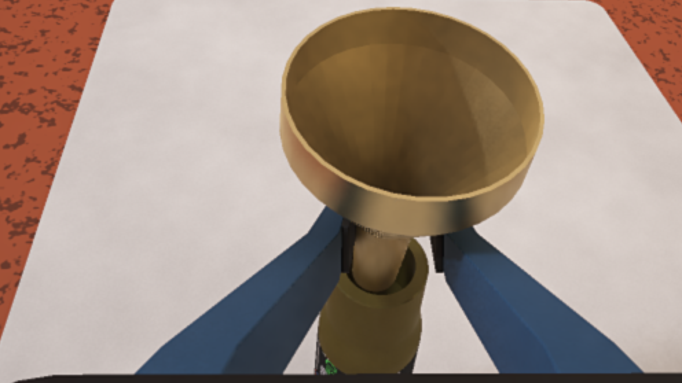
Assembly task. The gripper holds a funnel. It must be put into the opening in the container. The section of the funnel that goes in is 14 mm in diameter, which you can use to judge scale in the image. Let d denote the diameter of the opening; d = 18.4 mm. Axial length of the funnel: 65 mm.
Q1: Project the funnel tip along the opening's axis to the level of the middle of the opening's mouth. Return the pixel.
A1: (374, 272)
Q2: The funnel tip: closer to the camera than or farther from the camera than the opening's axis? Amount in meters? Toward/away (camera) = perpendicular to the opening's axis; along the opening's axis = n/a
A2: 0.0030 m closer
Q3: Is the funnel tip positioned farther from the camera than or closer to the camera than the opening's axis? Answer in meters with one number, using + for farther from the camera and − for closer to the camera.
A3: -0.0030
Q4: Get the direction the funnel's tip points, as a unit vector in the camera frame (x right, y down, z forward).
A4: [-0.15, 0.74, 0.65]
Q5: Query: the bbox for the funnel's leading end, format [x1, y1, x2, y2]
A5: [352, 250, 396, 291]
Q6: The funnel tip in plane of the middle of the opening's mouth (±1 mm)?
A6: yes
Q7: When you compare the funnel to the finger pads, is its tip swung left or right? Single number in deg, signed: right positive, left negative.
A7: -7.5
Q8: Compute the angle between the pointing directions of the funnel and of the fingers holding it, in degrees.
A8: 49.6
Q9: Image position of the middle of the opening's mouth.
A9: (380, 263)
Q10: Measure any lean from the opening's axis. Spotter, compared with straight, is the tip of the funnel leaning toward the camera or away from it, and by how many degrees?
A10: Away from the camera, 5.2°
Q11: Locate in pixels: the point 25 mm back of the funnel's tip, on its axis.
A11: (387, 212)
